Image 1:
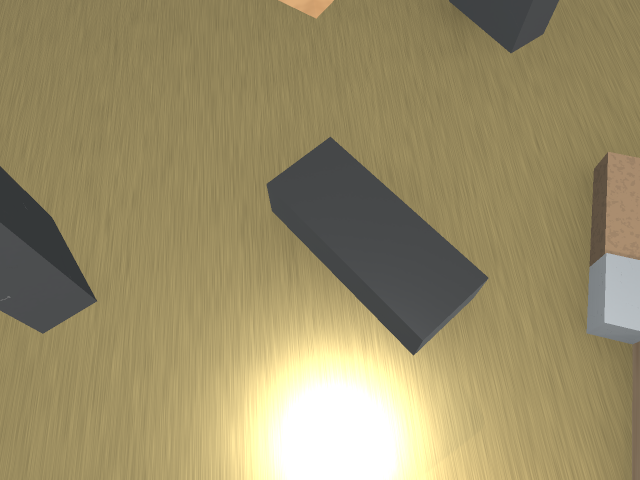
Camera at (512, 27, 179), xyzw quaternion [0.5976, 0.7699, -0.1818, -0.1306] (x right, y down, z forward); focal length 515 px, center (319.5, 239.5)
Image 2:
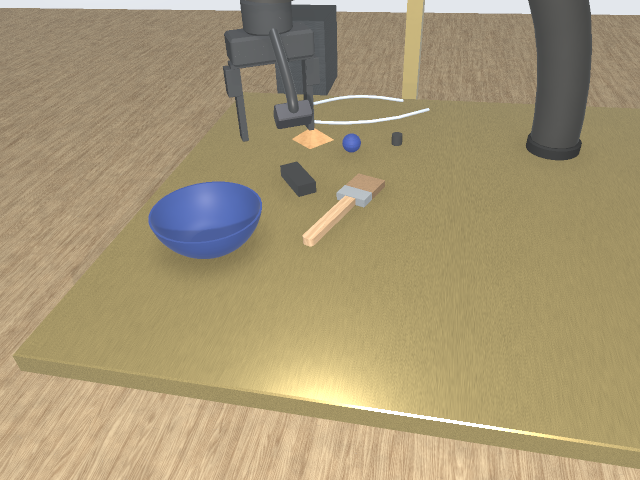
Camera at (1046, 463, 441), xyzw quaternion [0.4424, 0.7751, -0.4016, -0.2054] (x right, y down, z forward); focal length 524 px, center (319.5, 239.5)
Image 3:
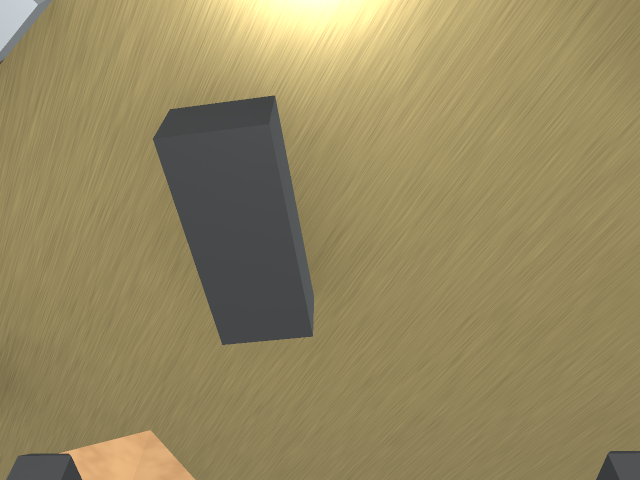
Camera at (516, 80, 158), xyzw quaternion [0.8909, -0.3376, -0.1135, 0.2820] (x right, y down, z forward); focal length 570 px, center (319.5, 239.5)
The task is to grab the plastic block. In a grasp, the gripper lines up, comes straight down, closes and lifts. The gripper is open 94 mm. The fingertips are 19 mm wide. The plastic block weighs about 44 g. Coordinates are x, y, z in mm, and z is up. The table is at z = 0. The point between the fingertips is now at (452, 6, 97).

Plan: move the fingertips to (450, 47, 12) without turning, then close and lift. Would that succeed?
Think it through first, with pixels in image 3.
Open fingertips: (64, 139) and (400, 133)
Their height above the table: 12 mm
Way in: clear.
The fingers overlap it by 8 mm from their tips.
Width at the pads: 32 mm
Once gripped, the pads press on it head-on.
Weight: about 44 g
Center of mass: (246, 230), 33 mm horizontally from the middle of where it's gripped
The pads can hold that.
Answer: Yes
